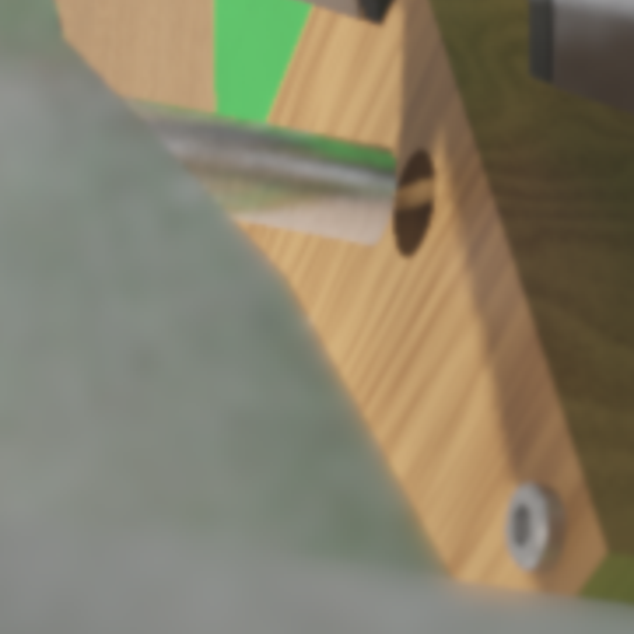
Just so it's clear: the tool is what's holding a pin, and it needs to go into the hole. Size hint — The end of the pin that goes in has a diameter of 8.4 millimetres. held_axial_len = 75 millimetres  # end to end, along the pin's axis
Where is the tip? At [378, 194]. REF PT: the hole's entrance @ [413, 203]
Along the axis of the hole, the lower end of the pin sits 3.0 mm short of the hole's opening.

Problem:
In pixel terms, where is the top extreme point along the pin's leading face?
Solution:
[386, 145]
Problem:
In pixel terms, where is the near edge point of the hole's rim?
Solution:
[434, 206]
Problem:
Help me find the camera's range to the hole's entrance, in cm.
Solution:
14.0 cm
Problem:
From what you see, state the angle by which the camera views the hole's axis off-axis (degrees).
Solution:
69.3°
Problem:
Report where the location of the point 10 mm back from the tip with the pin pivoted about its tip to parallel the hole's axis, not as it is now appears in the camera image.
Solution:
[263, 174]
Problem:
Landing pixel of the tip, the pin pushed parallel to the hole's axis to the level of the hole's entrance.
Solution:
[412, 201]
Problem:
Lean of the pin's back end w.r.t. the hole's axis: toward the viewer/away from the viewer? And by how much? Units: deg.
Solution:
Away, 2.3°
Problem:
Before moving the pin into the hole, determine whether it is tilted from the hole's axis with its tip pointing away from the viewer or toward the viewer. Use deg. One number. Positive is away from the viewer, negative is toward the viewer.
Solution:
-2.3
